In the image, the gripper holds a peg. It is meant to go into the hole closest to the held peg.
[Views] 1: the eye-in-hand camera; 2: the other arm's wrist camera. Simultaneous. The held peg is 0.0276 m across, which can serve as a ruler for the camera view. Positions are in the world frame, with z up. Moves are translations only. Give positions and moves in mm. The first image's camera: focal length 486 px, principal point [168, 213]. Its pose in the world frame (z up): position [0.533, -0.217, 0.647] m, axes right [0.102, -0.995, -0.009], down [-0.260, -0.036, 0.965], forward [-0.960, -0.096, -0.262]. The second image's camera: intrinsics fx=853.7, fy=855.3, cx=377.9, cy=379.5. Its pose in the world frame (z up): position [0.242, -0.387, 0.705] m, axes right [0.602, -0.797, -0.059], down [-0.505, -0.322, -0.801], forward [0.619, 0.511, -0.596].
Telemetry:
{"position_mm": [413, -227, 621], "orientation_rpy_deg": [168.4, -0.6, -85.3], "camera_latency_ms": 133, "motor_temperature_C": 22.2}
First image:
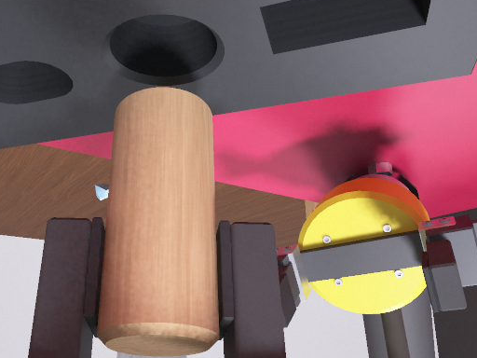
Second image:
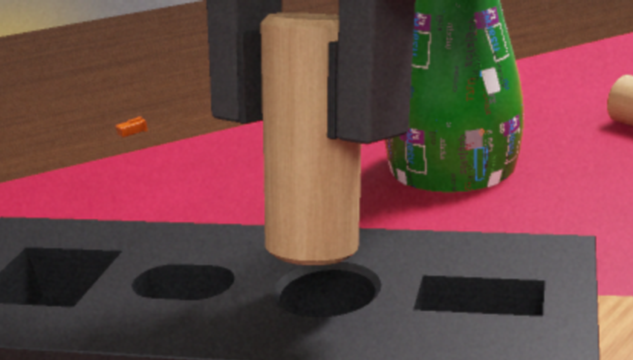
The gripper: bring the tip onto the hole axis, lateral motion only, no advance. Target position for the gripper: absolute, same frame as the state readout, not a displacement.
[419, -226, 621]
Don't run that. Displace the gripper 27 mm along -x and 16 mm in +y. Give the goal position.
[386, -211, 621]
